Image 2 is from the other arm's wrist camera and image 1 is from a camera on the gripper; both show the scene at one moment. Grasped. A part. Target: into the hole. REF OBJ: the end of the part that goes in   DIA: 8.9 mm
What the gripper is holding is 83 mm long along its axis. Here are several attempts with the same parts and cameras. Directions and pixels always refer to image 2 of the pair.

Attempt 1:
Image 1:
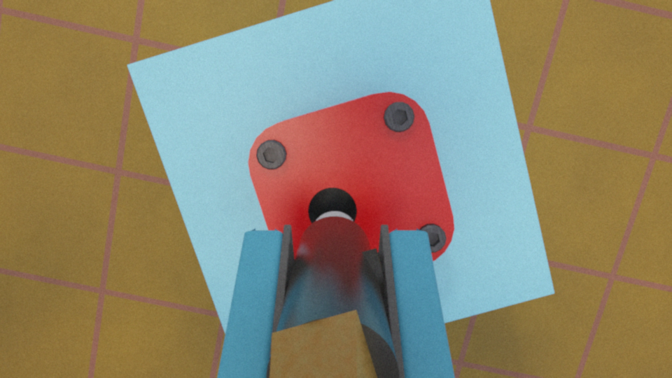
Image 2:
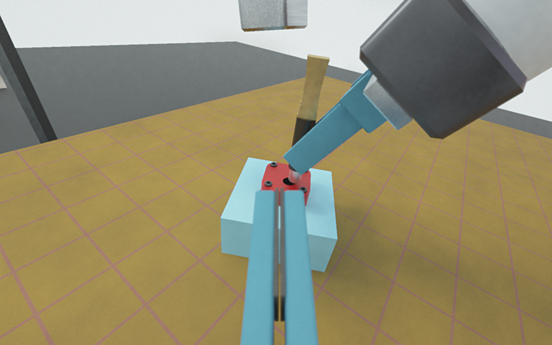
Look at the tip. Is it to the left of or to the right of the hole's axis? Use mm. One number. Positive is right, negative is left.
4
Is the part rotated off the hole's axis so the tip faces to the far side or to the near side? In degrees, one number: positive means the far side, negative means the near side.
0
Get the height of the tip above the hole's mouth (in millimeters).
3 mm

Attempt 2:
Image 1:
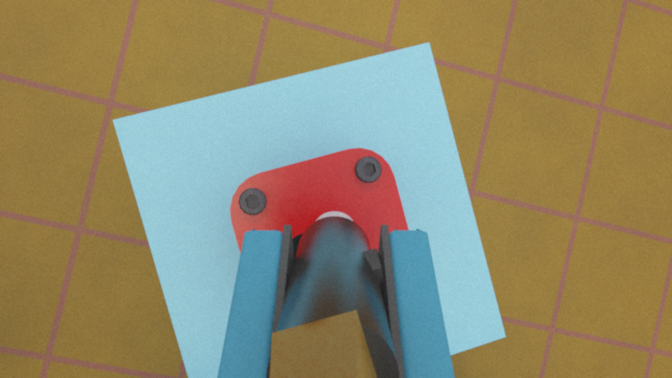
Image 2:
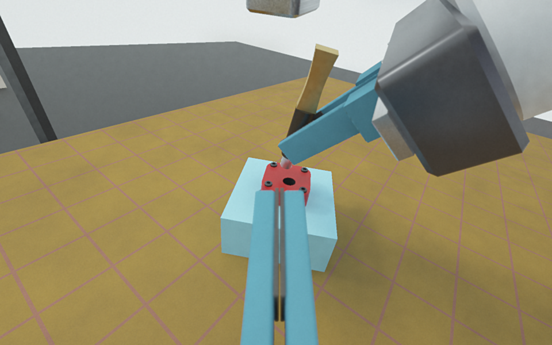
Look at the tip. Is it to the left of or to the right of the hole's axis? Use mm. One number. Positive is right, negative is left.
-4
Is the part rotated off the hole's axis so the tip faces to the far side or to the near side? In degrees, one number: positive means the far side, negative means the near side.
10
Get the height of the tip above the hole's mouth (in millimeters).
10 mm

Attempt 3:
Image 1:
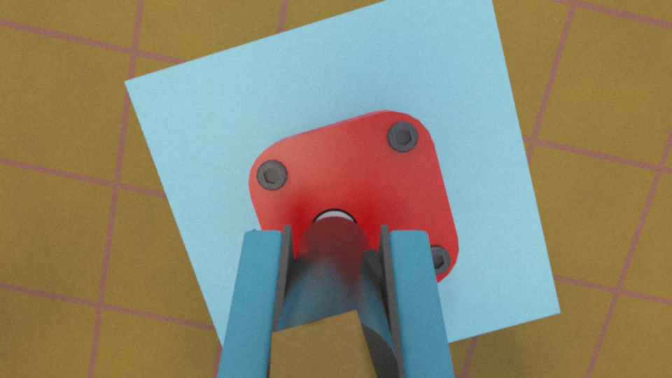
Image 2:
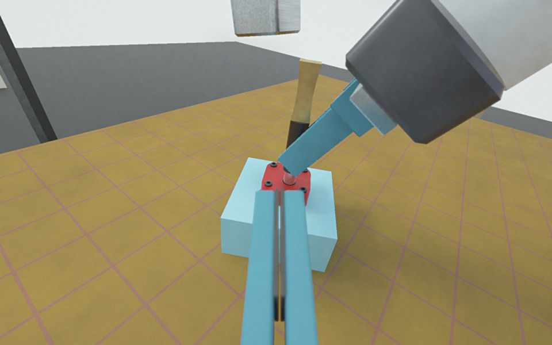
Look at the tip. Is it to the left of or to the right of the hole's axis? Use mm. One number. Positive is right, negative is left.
0
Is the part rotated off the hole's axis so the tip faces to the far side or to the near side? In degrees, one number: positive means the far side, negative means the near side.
0
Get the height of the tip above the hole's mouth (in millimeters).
0 mm

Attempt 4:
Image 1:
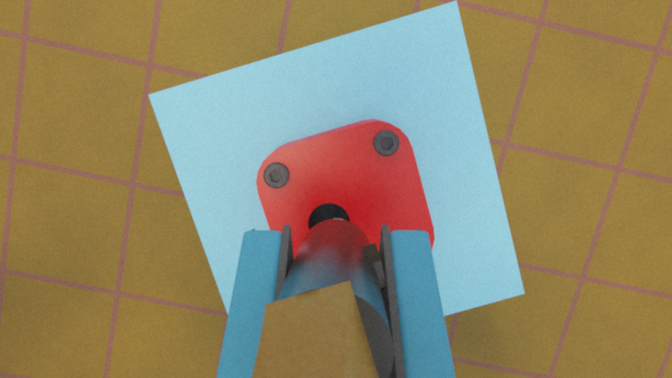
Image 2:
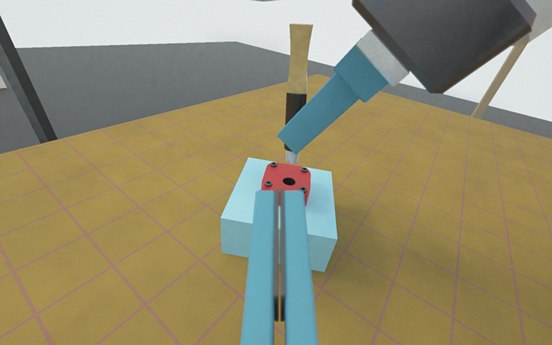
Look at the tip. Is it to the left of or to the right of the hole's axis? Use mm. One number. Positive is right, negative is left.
-1
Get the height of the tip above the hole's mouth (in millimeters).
17 mm

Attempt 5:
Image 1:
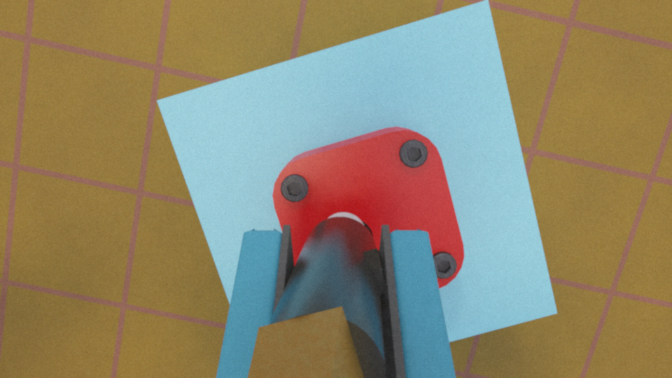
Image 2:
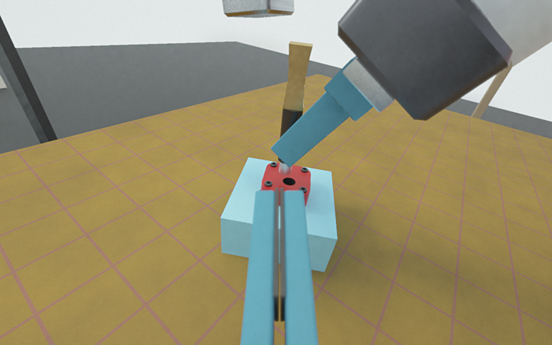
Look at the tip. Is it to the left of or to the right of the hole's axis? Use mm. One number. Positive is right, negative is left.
-4
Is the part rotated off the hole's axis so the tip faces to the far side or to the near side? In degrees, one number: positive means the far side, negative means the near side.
3
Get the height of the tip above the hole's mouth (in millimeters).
9 mm

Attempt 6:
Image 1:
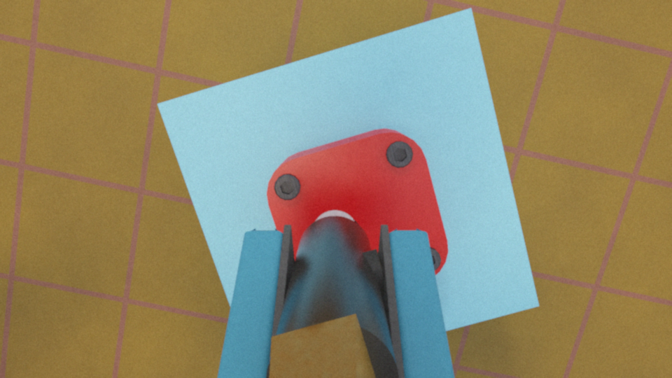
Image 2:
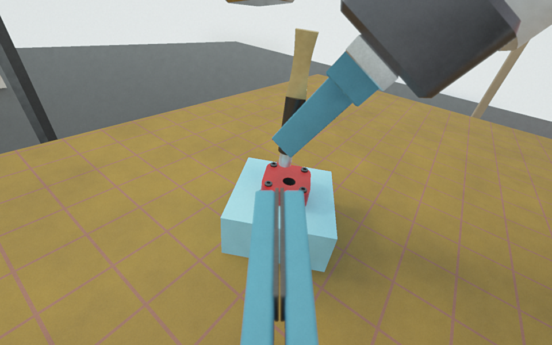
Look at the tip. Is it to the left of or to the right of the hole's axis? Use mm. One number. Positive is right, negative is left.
-5
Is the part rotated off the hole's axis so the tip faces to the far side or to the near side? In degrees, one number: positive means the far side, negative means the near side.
0
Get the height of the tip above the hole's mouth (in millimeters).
14 mm
